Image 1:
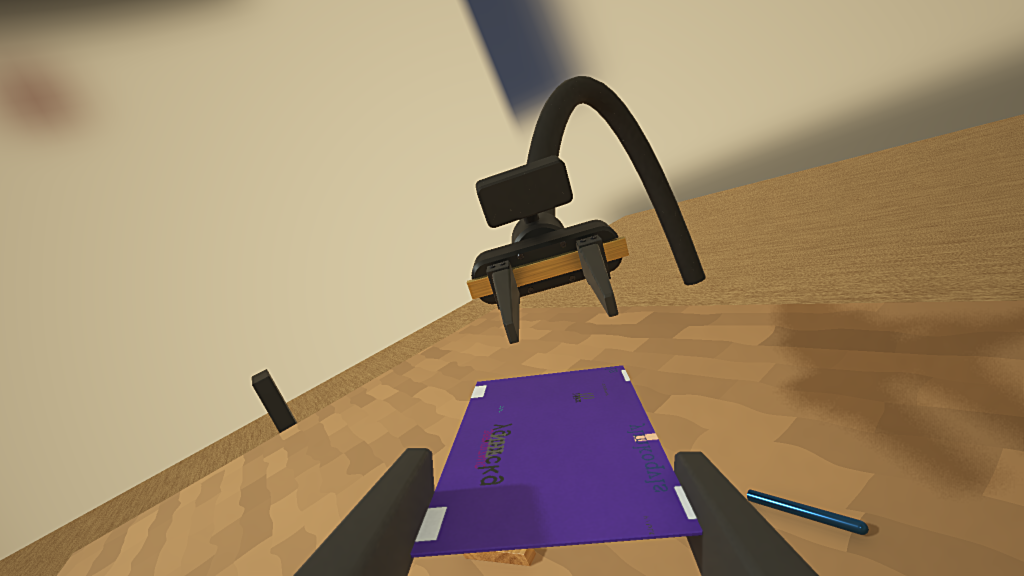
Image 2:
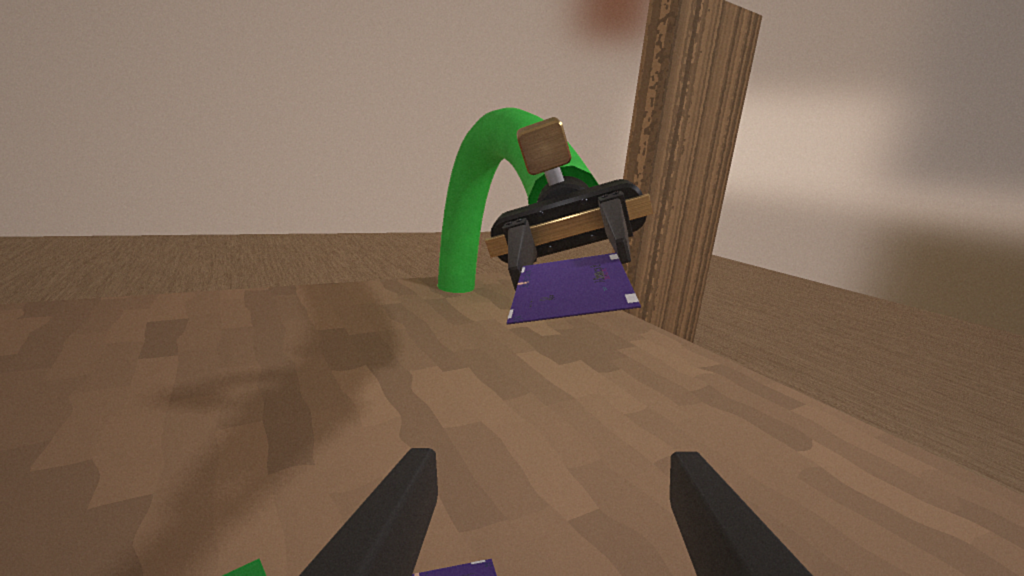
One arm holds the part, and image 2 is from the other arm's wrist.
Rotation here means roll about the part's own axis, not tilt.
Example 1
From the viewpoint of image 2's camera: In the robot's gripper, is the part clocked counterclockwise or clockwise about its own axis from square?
clockwise
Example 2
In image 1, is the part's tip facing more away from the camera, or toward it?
away
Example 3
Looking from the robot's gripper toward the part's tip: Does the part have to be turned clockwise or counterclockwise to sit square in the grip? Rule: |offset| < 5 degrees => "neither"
clockwise
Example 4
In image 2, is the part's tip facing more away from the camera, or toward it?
toward
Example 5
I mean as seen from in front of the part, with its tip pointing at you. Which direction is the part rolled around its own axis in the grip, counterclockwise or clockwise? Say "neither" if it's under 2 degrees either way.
clockwise
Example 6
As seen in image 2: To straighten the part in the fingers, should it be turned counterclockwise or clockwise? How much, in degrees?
counterclockwise, 7 degrees
